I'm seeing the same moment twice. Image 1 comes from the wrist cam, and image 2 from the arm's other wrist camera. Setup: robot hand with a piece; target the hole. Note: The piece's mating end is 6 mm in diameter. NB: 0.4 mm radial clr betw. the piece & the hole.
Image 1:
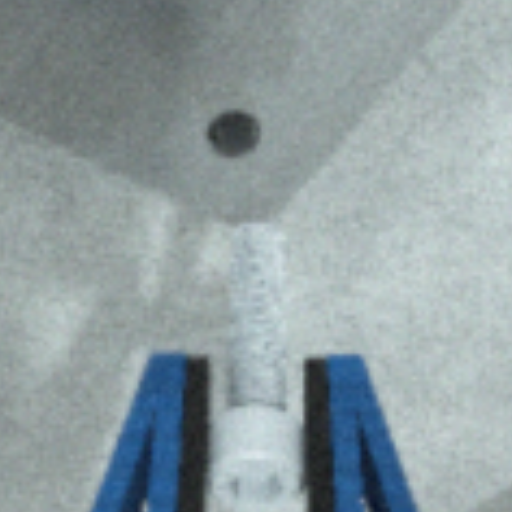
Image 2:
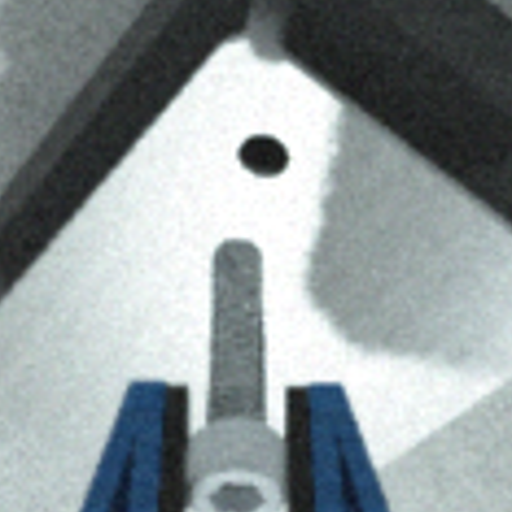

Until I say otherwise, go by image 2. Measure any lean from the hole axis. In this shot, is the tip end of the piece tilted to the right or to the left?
It's tilted to the left.
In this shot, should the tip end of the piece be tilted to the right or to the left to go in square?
It should be tilted to the right.
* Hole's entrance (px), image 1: [233, 134]
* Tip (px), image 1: [257, 241]
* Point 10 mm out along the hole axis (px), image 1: [244, 186]
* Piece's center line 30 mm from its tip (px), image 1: [256, 452]
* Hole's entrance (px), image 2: [264, 156]
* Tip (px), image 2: [238, 255]
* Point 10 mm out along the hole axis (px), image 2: [252, 206]
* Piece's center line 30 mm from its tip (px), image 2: [236, 464]
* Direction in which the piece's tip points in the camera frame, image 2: [-0.05, -0.73, 0.68]
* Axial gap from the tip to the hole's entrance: 0.0194 m
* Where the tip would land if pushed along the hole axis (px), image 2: [262, 154]
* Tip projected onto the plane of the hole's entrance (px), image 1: [235, 136]
